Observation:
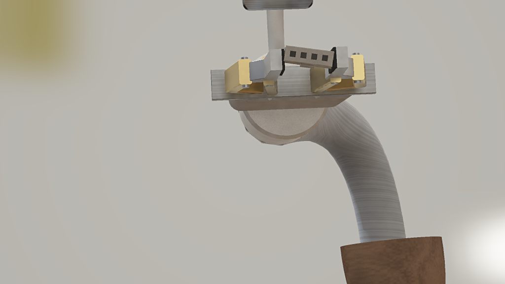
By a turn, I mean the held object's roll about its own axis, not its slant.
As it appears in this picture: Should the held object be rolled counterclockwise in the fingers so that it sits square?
yes
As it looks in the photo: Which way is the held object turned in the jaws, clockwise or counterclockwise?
clockwise
